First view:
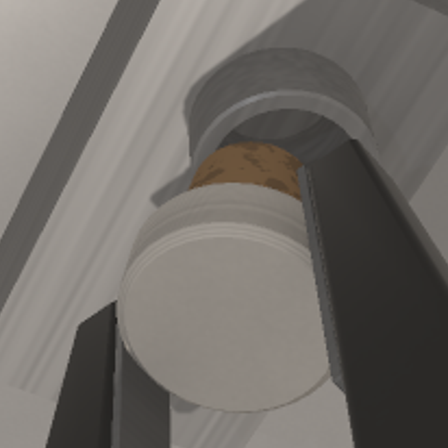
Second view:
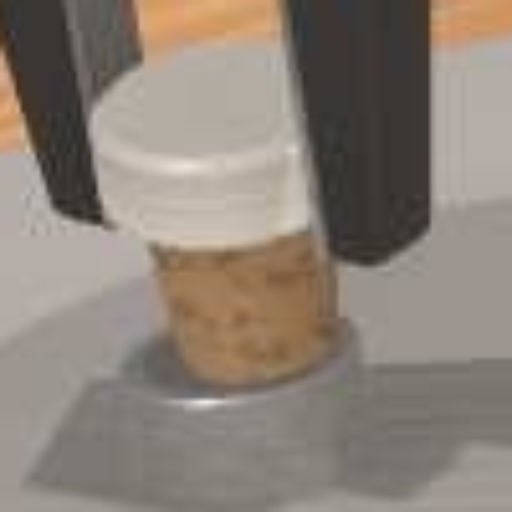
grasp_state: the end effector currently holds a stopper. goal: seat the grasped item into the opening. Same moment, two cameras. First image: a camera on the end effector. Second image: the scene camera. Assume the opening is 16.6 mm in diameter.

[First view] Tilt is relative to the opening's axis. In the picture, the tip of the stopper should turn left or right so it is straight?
left
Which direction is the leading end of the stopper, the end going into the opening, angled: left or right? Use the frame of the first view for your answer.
right
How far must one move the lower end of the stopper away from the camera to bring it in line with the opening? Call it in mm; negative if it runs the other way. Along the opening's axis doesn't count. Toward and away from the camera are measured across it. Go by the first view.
-1
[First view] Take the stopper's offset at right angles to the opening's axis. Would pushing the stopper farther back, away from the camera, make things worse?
Yes
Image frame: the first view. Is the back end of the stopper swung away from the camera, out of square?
No
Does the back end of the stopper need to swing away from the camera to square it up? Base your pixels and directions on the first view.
Yes
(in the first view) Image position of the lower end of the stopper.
(253, 197)
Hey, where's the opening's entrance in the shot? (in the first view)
(285, 175)
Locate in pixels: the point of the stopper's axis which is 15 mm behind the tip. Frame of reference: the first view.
(239, 275)
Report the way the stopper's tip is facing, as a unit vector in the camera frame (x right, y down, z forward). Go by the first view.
[0.16, -0.50, 0.85]
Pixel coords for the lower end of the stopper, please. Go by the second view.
(259, 337)
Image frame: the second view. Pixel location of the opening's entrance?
(238, 349)
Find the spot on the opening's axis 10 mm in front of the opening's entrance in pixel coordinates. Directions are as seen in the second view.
(221, 243)
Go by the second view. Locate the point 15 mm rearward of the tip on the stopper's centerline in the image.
(235, 187)
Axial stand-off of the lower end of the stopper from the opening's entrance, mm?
2 mm
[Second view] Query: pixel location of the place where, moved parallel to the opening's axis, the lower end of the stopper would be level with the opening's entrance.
(263, 361)
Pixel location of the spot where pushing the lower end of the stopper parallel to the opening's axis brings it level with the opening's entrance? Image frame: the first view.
(252, 186)
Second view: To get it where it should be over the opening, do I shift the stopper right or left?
left
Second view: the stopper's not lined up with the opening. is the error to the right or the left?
to the right
